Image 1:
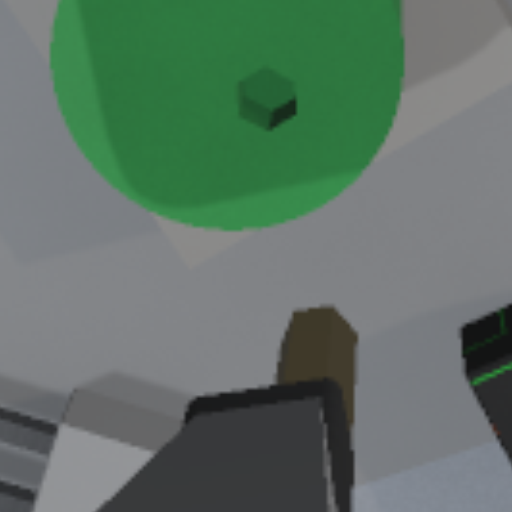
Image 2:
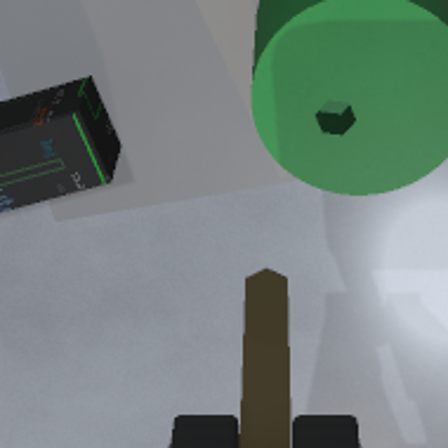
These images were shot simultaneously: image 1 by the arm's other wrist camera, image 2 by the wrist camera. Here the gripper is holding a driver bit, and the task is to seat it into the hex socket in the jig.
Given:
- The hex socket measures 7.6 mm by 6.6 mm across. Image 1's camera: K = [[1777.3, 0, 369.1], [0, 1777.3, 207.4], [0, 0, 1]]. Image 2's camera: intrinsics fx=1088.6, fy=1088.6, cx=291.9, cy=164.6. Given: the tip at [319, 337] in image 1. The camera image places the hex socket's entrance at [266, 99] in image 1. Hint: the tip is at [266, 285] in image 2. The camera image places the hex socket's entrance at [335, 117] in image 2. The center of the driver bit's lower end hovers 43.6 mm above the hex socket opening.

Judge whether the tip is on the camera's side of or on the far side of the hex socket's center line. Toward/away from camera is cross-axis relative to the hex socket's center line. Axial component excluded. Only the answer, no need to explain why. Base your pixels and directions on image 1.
far side
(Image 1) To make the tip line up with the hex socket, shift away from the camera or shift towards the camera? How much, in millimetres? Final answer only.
towards, 9.3 mm
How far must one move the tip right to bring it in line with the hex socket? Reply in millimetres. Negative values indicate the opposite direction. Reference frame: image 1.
-9.2
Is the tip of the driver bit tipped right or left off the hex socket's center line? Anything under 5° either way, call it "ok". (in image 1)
ok
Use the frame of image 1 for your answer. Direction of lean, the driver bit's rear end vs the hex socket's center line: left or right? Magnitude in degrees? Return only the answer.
0°
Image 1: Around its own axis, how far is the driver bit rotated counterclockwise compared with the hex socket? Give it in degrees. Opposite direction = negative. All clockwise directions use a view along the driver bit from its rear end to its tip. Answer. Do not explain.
-22
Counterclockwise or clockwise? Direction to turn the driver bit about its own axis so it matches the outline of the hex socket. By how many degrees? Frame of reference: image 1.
counterclockwise, 22°
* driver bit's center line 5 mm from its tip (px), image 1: [317, 358]
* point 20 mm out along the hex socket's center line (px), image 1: [253, 150]
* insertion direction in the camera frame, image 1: [0.01, -0.32, 0.95]
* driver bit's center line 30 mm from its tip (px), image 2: [265, 428]
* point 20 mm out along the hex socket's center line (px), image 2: [340, 173]
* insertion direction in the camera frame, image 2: [0.00, -0.49, 0.87]
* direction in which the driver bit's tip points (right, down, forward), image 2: [-0.02, -0.49, 0.87]
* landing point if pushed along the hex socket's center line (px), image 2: [270, 145]
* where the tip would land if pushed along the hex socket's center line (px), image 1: [333, 188]
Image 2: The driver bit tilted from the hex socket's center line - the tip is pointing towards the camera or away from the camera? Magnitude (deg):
0°
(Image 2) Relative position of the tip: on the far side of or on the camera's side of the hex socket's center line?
far side
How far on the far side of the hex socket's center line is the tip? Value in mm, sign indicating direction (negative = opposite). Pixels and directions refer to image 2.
5.3
